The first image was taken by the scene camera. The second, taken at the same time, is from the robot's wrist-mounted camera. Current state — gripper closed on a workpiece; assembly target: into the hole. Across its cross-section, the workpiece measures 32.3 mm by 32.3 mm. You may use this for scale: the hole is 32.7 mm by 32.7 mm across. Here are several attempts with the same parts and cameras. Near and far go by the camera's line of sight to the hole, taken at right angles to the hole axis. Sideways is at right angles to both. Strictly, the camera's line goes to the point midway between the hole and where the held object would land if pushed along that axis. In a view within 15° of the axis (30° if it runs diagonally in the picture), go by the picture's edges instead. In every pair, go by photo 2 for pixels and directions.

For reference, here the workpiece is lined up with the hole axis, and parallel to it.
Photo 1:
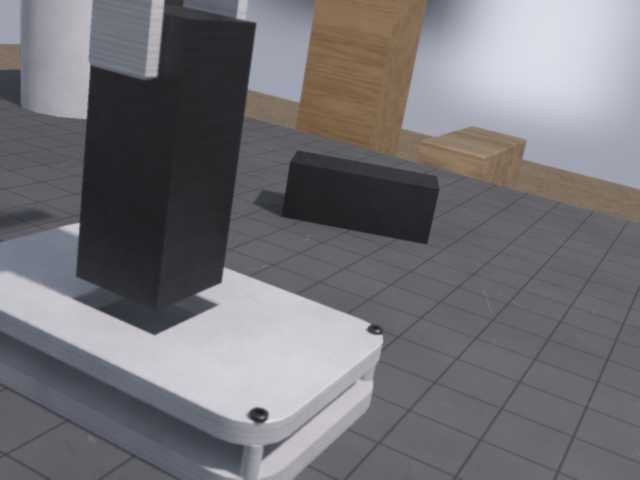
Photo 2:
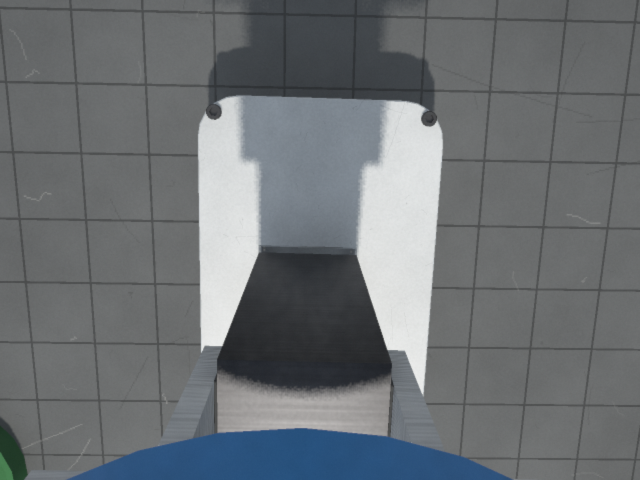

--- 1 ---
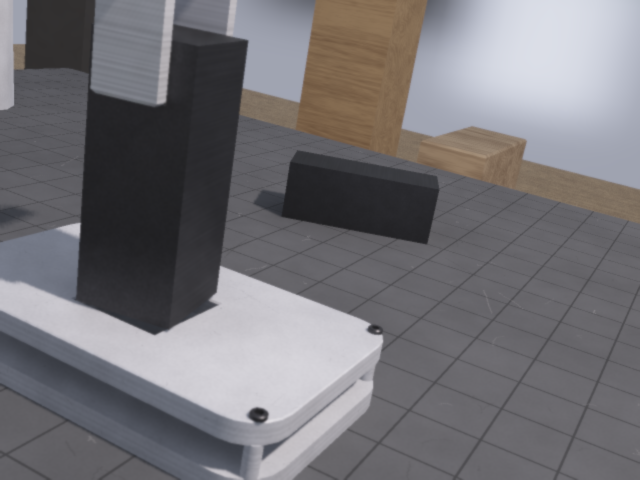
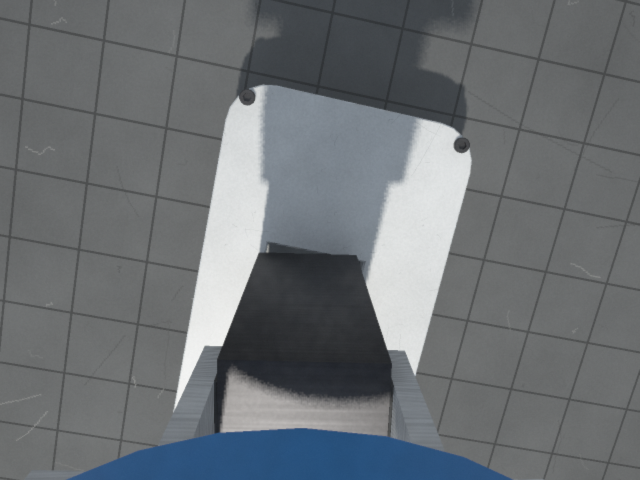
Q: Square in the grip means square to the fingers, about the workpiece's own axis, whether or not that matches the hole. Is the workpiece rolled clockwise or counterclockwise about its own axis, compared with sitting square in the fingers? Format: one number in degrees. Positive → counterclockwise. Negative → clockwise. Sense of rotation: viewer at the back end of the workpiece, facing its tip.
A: 0
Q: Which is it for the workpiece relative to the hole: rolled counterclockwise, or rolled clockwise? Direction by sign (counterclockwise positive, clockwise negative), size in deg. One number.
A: +10
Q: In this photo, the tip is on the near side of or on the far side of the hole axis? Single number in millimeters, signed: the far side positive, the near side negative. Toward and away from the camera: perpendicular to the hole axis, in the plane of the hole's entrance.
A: 0
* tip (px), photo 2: [306, 300]

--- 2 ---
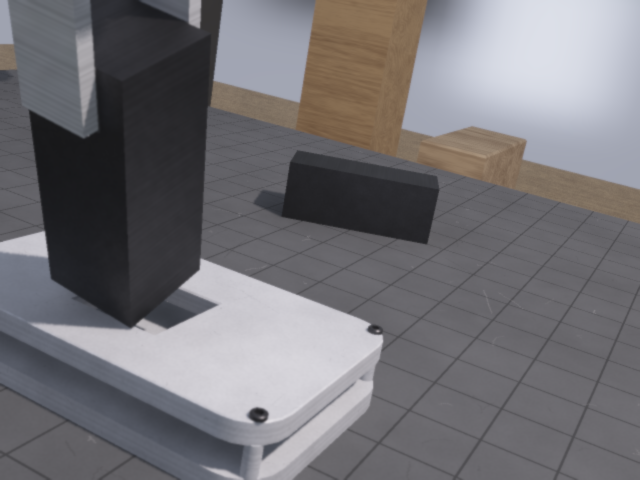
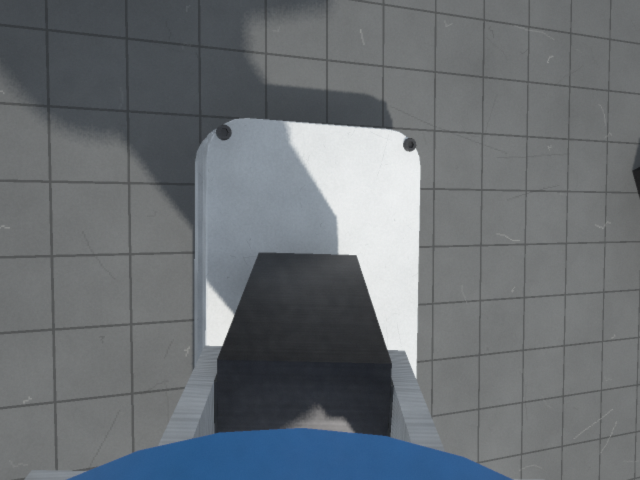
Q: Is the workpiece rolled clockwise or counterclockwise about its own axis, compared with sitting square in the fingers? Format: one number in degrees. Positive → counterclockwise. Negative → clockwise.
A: 0
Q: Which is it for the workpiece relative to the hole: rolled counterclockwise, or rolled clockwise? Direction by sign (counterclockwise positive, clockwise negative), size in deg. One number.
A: +1
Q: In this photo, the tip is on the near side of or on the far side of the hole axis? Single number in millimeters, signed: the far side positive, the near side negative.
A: -7
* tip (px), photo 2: [306, 300]

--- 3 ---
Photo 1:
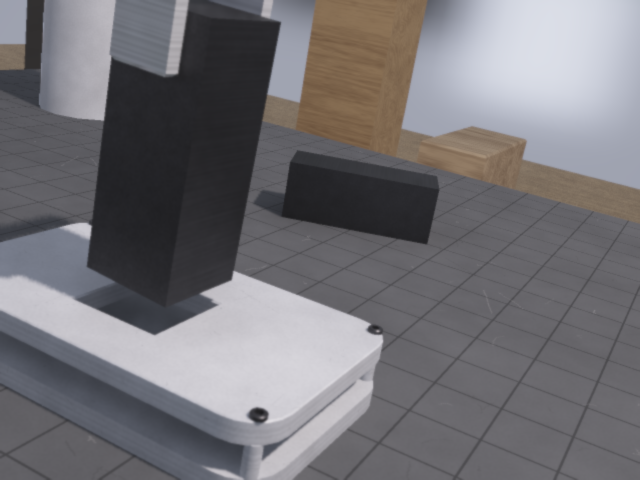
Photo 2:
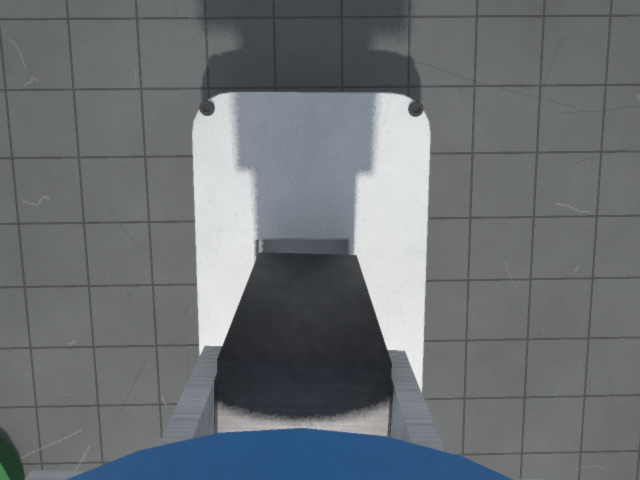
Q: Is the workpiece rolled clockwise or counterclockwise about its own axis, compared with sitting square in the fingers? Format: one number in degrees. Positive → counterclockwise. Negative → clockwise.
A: 0
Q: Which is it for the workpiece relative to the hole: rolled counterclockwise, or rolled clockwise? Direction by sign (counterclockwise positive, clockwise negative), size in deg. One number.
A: -2
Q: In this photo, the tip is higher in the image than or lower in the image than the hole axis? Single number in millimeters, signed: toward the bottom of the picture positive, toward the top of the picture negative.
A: +3
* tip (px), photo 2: [306, 300]

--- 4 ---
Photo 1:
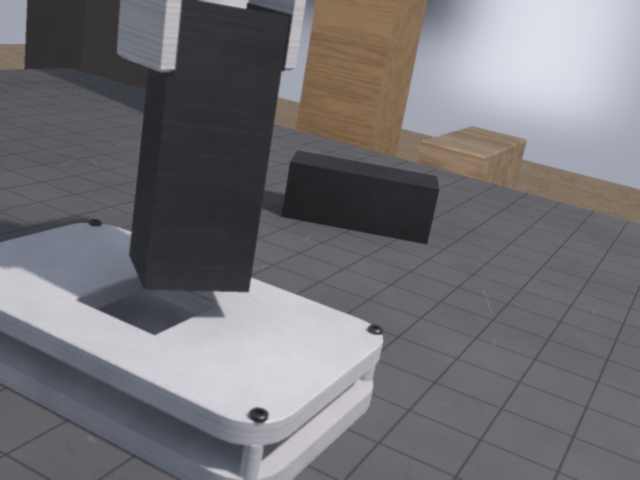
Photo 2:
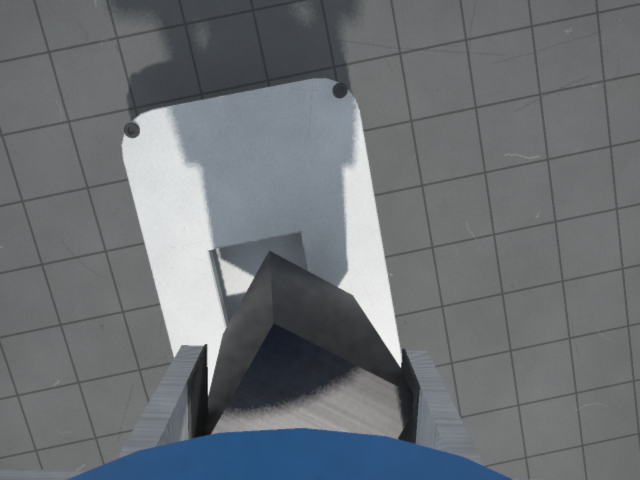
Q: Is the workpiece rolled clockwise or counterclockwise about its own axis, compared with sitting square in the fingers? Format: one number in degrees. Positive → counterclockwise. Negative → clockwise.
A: -28
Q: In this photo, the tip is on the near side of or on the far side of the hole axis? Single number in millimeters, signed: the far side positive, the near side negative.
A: +6
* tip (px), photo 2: [288, 314]
